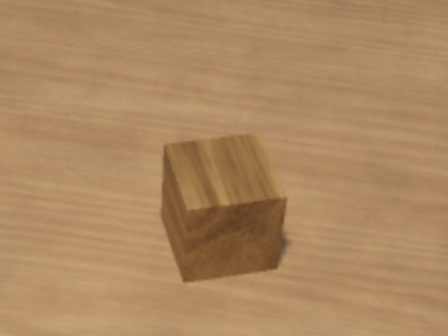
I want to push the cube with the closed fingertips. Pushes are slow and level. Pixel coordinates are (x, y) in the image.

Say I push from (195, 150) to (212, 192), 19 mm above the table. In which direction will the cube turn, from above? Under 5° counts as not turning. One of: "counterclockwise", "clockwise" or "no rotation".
no rotation
